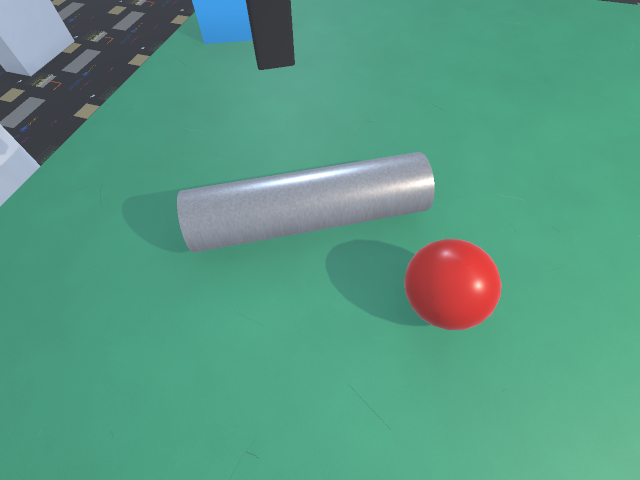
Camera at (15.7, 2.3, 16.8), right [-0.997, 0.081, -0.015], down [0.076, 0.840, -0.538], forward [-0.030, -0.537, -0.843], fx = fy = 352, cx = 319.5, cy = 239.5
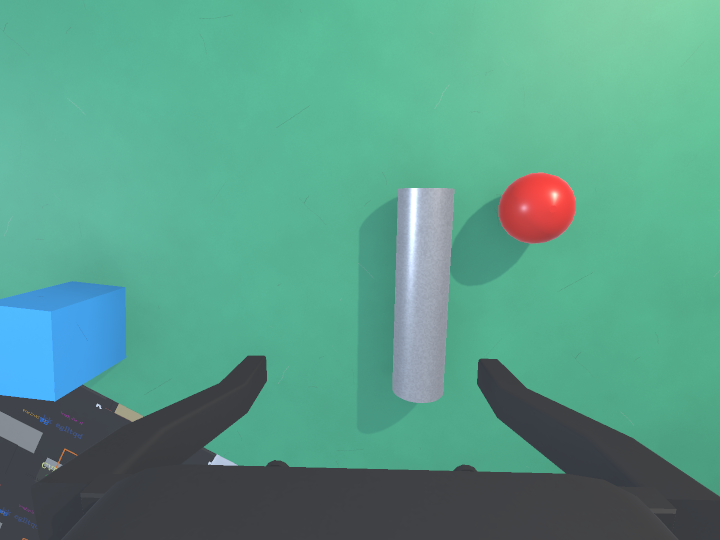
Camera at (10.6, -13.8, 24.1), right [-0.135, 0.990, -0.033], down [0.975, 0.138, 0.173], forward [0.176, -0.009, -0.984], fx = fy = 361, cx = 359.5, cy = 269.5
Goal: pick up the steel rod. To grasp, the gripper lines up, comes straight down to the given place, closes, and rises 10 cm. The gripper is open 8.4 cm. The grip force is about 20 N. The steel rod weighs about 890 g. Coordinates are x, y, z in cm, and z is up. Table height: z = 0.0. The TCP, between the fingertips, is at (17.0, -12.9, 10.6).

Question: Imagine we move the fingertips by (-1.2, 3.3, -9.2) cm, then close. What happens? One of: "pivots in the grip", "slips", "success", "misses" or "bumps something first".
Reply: success

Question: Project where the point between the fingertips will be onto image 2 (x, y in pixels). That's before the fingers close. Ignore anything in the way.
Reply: (425, 296)

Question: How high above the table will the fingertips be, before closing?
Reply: 1.4 cm
